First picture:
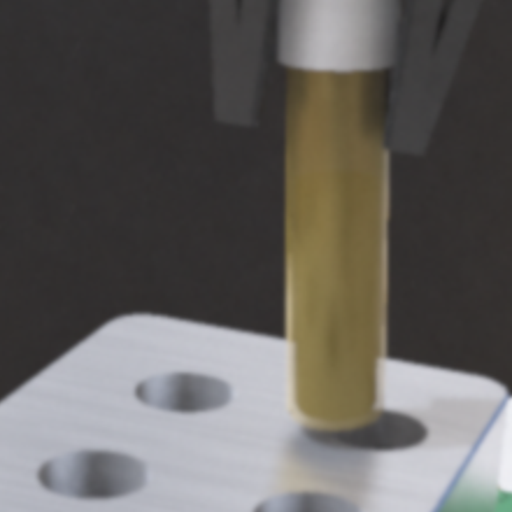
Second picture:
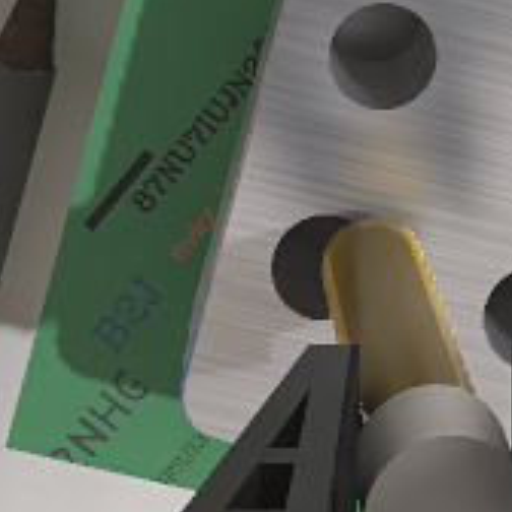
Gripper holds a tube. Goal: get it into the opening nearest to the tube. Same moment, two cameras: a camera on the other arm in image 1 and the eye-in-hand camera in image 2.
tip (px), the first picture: (335, 414)
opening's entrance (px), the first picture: (378, 429)
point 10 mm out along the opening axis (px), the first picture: (385, 351)
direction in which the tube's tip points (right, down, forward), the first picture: [-0.04, 0.98, 0.21]
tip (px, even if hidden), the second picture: (372, 263)
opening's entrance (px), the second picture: (325, 267)
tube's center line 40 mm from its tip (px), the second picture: (426, 446)
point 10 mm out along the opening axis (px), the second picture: (326, 301)
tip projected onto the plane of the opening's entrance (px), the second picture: (371, 256)
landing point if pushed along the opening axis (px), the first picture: (334, 429)
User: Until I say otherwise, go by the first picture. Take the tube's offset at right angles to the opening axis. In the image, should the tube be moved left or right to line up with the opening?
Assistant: Right
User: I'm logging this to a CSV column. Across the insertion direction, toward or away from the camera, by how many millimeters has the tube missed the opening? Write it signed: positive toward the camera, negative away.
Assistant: 1
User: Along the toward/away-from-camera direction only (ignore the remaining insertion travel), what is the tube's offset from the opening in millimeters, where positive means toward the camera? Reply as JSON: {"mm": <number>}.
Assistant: {"mm": 1}
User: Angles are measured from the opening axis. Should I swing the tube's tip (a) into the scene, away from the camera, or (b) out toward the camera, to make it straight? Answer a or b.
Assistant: a
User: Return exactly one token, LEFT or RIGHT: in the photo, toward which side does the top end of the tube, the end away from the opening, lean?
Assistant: LEFT
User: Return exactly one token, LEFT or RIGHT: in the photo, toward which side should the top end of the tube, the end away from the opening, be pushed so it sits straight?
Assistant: RIGHT
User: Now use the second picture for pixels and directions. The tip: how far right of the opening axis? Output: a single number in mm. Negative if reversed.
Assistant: 5
